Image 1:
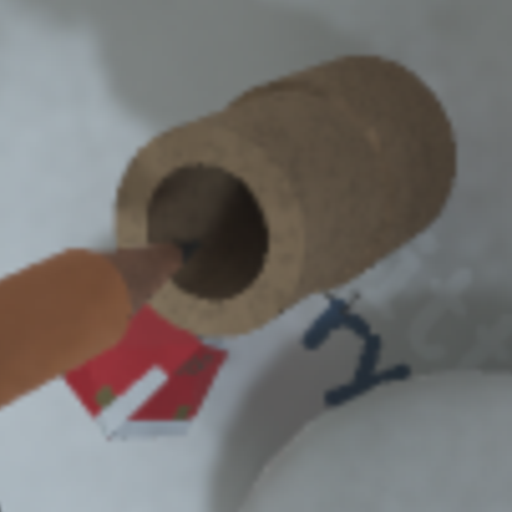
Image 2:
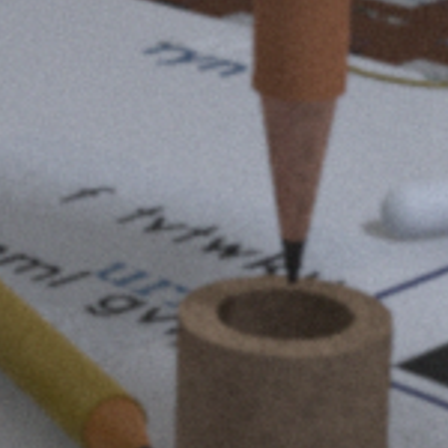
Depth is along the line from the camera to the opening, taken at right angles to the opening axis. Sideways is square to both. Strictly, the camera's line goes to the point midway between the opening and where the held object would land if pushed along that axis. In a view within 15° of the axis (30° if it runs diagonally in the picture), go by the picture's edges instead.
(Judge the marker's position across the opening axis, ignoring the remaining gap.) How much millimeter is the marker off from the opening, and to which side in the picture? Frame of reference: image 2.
1 mm to the right
